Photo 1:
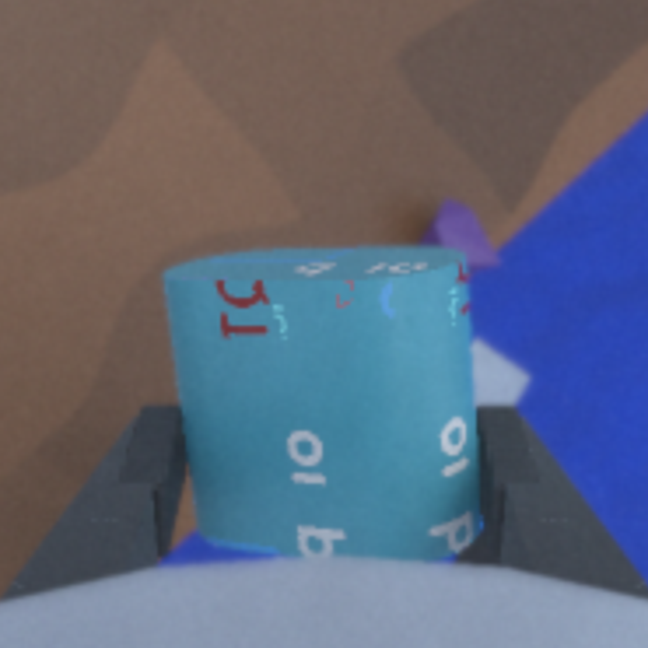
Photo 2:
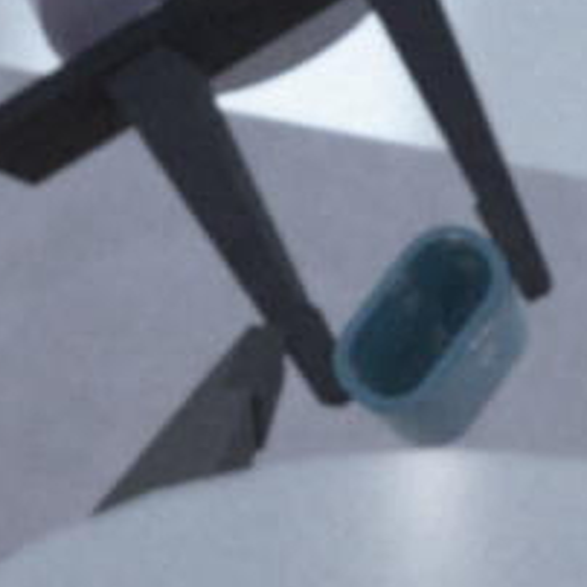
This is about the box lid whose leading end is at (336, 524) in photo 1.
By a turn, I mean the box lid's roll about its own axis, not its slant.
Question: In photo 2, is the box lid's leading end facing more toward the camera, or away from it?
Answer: toward
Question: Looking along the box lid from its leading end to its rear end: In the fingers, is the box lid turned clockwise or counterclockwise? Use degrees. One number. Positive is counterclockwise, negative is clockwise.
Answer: 28
